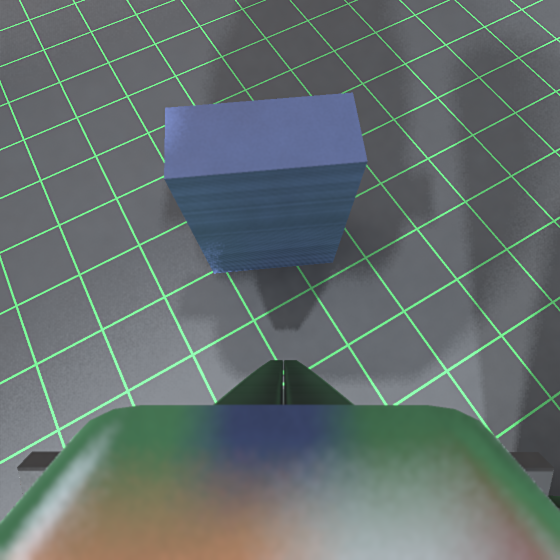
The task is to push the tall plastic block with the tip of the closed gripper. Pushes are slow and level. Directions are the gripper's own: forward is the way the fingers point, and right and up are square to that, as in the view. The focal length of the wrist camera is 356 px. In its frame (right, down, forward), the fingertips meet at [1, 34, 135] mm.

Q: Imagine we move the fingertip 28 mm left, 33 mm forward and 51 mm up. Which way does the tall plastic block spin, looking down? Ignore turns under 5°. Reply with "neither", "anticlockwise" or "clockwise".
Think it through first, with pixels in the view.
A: The push goes from [283, 368] to [218, 227].
In the view, it goes mostly up.
The center of mass is at [268, 202]. Projected to the push's height, it's at [270, 231].
The push's line passes left of the center of mass.
Pushing up, left of the center of mass, turns it clockwise.
Answer: clockwise

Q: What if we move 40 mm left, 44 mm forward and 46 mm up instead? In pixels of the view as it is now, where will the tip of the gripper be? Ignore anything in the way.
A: [198, 234]
